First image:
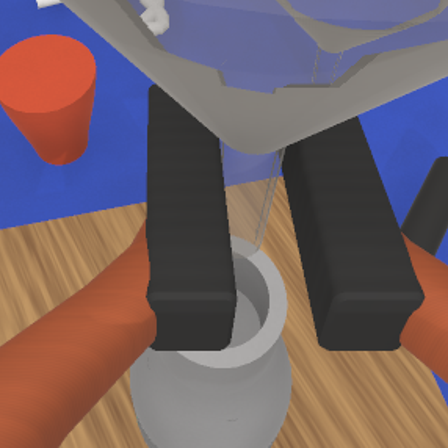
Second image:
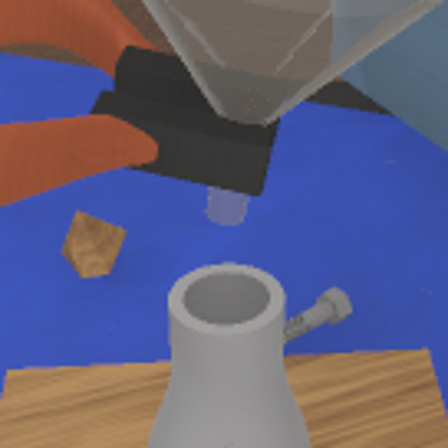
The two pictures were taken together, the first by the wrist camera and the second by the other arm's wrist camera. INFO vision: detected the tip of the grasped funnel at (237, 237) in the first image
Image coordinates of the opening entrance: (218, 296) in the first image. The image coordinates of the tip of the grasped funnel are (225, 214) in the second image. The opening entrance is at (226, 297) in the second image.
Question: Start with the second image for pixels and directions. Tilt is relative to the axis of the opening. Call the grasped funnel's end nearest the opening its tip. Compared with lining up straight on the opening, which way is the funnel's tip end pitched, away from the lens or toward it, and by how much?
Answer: Away from the lens, 3.5°
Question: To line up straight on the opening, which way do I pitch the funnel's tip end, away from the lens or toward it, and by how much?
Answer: Toward the lens, 3.5°
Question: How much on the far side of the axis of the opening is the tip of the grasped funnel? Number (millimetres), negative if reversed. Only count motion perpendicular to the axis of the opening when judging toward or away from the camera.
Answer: -2
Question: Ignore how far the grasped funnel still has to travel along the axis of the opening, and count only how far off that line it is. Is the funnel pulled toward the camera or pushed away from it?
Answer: pulled
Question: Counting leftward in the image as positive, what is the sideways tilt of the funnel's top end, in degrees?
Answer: -9.3°
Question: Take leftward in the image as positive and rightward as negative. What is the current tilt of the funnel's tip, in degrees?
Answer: 9.3°
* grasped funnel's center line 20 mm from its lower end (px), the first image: (250, 140)
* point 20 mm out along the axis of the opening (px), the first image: (224, 244)
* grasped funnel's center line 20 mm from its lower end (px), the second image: (241, 127)
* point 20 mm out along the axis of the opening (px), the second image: (225, 216)
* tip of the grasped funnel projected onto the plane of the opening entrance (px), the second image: (226, 303)
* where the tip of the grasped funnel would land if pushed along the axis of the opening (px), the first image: (228, 294)
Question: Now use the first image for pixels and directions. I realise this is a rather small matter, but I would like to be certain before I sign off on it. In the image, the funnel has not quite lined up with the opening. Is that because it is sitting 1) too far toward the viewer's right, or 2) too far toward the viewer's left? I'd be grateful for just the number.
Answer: 1
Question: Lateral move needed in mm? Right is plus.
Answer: -2 mm
